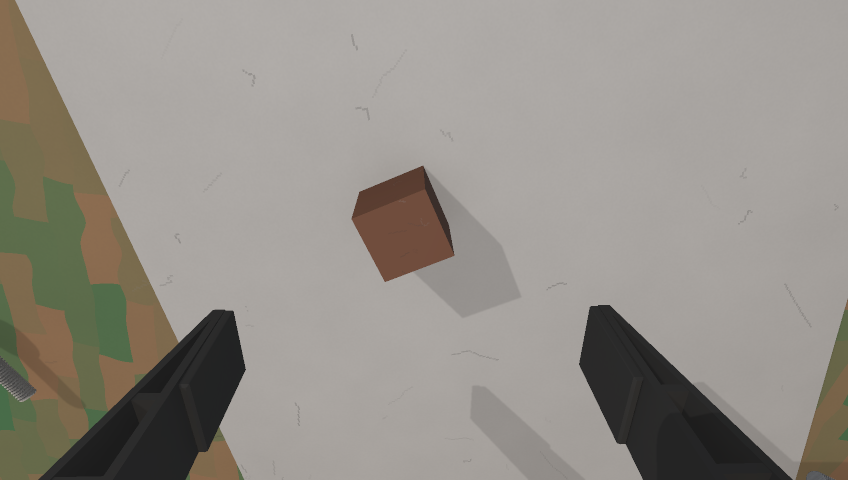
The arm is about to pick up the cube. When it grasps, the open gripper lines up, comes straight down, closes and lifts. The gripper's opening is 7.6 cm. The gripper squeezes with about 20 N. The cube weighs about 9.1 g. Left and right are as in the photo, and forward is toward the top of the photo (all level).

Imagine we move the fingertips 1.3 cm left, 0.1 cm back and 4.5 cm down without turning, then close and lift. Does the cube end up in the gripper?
Yes

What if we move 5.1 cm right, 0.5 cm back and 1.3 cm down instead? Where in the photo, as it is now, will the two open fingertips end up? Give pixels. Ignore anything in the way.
(463, 320) and (759, 316)
